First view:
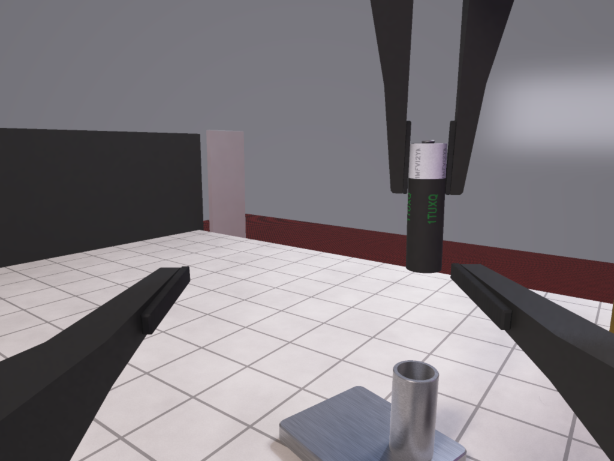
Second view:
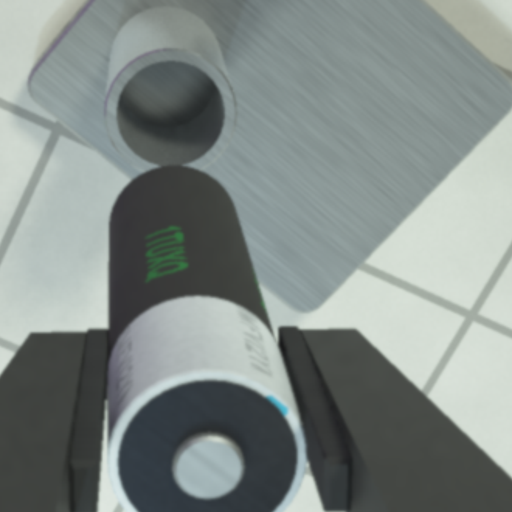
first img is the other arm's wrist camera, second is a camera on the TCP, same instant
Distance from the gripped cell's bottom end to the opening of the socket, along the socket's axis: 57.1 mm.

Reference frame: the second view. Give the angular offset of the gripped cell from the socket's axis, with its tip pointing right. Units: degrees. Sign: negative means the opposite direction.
-1
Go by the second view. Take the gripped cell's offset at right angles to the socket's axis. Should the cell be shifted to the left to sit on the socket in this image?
No
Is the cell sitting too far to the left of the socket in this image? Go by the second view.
Yes
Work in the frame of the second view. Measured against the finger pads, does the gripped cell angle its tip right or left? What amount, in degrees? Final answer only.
Left, 1°
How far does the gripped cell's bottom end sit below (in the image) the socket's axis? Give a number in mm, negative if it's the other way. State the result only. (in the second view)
+2.0
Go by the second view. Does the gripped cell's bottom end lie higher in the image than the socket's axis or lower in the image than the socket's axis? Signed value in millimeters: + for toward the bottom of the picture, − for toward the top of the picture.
+2.0
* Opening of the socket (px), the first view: [415, 370]
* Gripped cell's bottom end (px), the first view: [423, 268]
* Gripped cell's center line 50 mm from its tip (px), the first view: [427, 173]
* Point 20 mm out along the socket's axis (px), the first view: [417, 336]
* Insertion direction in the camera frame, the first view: [-0.01, 0.98, 0.19]
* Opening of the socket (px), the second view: [170, 114]
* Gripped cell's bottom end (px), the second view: [173, 226]
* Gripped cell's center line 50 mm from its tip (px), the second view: [196, 387]
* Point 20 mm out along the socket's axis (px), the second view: [173, 143]
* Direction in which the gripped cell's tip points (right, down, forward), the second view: [-0.03, -0.33, 0.94]
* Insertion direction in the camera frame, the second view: [-0.01, -0.33, 0.94]
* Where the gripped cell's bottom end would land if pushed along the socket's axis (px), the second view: [165, 125]
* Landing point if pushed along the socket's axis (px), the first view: [417, 369]
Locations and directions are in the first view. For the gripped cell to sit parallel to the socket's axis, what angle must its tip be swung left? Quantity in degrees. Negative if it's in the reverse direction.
+1
